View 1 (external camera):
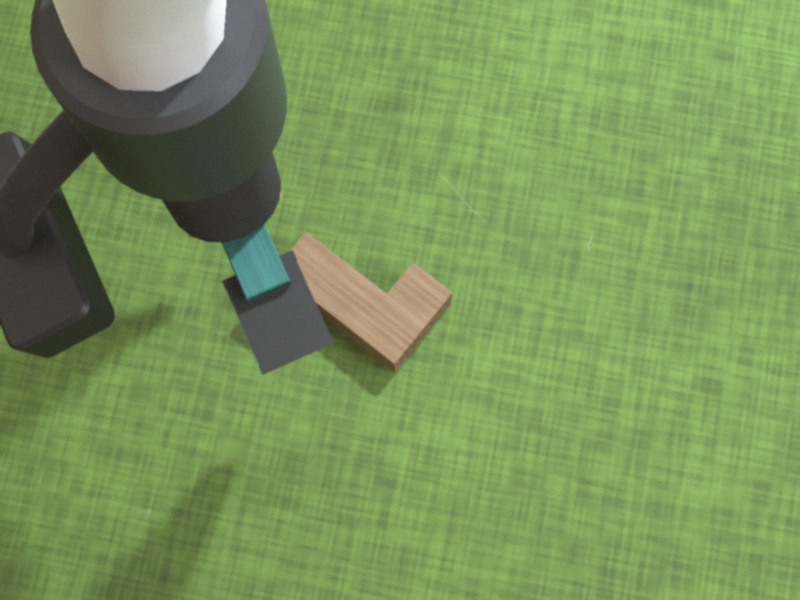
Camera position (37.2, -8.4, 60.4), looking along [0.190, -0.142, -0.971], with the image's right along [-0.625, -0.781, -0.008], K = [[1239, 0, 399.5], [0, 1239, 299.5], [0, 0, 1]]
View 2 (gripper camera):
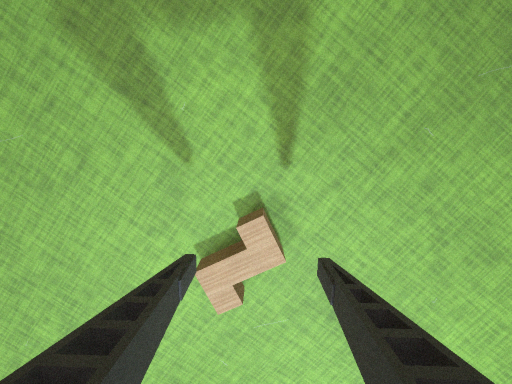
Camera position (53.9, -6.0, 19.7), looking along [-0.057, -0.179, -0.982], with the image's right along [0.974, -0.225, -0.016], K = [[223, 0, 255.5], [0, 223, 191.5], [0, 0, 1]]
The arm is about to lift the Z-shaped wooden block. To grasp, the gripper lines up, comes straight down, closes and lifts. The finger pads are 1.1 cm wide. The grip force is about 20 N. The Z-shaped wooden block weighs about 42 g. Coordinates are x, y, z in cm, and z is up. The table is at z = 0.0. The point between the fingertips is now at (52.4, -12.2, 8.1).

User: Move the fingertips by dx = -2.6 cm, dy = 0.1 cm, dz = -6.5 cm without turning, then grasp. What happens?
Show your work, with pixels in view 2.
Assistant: Open fingertips: (188, 230) and (268, 232)
Their height above the table: 1.6 cm
Way in: a finger hits the Z-shaped wooden block at (269, 238).
Answer: A finger hits the Z-shaped wooden block on the way in.

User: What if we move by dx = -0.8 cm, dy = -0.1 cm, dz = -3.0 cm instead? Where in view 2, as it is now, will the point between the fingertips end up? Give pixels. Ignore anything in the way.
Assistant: (246, 246)

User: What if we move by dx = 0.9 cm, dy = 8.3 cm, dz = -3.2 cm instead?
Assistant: (242, 119)
